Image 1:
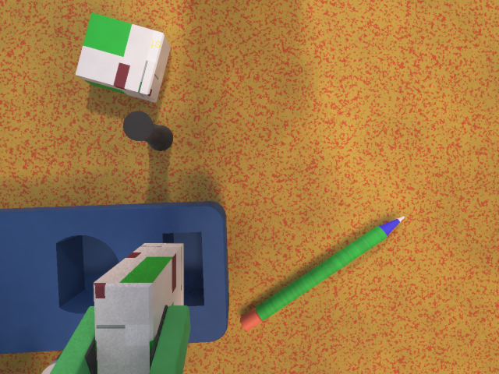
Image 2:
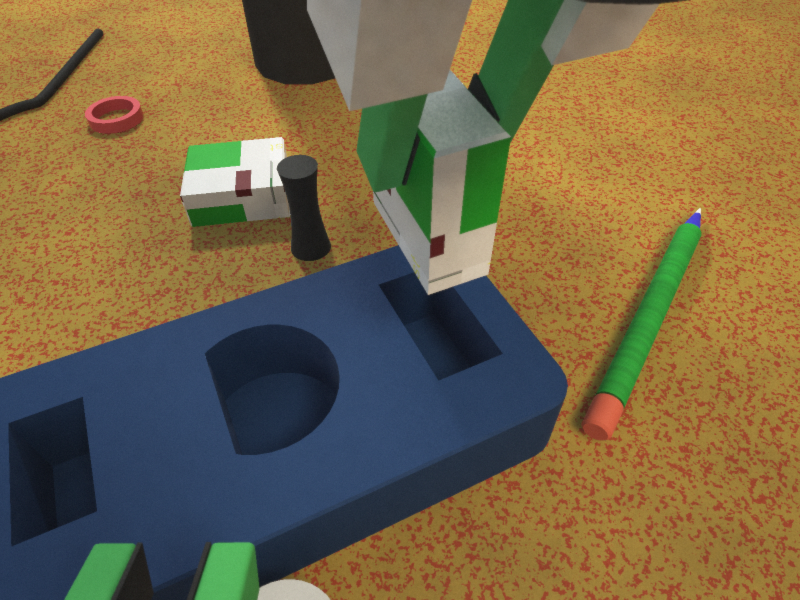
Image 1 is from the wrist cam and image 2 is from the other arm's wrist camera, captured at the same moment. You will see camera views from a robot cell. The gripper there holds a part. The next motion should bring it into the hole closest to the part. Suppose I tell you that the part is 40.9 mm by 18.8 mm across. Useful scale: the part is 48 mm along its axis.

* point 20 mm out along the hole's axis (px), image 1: (176,281)
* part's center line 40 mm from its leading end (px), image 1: (132,331)
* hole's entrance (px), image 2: (437,317)
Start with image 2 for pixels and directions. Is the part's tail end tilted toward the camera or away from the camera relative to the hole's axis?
toward
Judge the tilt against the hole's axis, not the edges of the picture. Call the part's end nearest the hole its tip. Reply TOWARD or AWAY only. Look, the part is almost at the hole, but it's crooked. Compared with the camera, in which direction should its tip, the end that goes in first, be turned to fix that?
TOWARD
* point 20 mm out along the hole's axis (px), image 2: (439,276)
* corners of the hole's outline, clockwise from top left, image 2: (378,284), (436,264), (503,353), (438,380)
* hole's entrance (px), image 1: (183,269)
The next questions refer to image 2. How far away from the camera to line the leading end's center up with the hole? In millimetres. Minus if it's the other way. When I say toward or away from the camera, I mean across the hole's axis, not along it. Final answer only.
-2
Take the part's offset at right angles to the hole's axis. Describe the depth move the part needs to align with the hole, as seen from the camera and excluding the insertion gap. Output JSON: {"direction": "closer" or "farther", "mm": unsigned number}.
{"direction": "closer", "mm": 2}
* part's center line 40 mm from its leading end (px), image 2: (432,124)
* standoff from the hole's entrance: 34 mm
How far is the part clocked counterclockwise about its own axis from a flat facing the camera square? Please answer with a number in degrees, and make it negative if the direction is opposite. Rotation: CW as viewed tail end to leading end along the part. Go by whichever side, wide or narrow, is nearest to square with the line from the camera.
26
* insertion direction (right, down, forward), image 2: [0.01, 0.67, 0.75]
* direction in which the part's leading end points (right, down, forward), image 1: [-0.02, -0.08, 1.00]
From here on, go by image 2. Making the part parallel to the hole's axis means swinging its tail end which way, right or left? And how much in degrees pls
0°
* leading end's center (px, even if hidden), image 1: (164,283)
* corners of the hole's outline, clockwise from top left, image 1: (162,233), (201,231), (204,305), (165,307)
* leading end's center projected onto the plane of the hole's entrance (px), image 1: (179,263)
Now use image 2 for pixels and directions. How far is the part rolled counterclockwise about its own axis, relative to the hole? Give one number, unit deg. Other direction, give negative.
-3
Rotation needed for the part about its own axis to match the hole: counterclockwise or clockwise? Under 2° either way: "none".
counterclockwise
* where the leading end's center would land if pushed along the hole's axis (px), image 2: (425,311)
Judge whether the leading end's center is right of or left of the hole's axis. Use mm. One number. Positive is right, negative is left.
-4
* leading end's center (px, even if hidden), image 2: (427,238)
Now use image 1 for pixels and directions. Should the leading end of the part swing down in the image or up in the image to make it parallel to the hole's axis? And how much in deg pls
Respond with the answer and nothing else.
down, 3°
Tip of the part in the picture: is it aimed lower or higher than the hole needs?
higher
